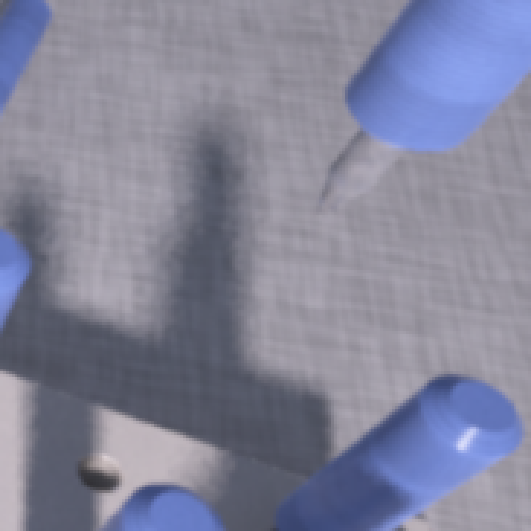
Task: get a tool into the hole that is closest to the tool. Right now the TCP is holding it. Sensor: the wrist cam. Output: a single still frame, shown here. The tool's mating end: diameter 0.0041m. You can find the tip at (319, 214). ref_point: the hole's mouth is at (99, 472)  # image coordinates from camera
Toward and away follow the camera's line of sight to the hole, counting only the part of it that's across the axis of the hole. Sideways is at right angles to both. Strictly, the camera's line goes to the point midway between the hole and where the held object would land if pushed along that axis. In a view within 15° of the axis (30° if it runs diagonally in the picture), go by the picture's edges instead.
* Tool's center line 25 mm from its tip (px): (474, 27)
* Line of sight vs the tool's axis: 47.4°
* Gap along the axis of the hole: 63.5 mm
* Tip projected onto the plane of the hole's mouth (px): (105, 473)
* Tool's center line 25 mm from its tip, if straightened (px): (474, 27)
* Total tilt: 0.0°
